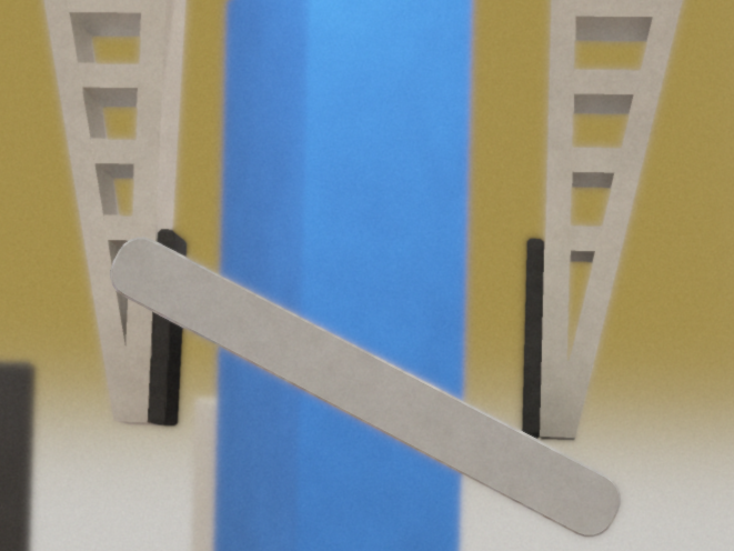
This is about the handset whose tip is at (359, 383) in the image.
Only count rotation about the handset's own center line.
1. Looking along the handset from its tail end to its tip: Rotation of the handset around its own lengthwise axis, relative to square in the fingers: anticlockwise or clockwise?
Anticlockwise
